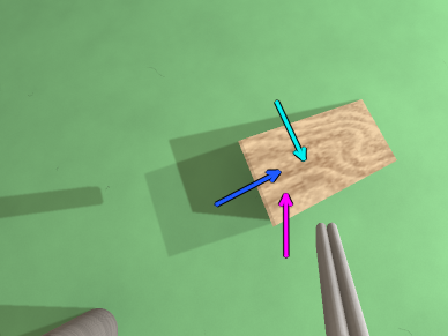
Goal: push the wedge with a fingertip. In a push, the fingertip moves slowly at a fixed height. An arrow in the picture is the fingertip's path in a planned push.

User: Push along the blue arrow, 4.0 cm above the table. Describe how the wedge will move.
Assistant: It slides along with almost no turn.
